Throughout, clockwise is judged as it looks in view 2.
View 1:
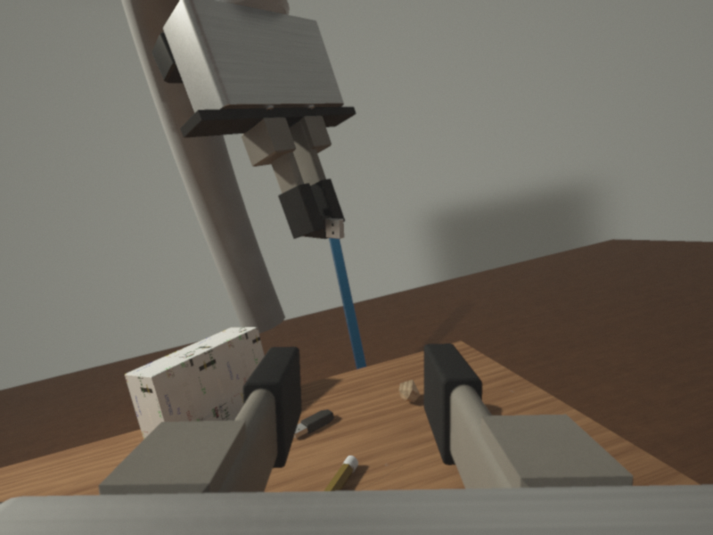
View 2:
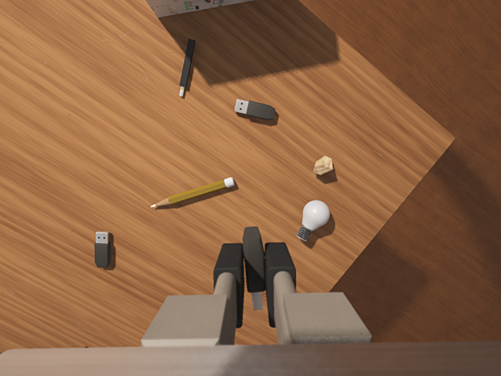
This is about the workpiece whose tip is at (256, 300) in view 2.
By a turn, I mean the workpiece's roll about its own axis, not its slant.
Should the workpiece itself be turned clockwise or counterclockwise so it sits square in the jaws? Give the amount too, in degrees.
5° clockwise
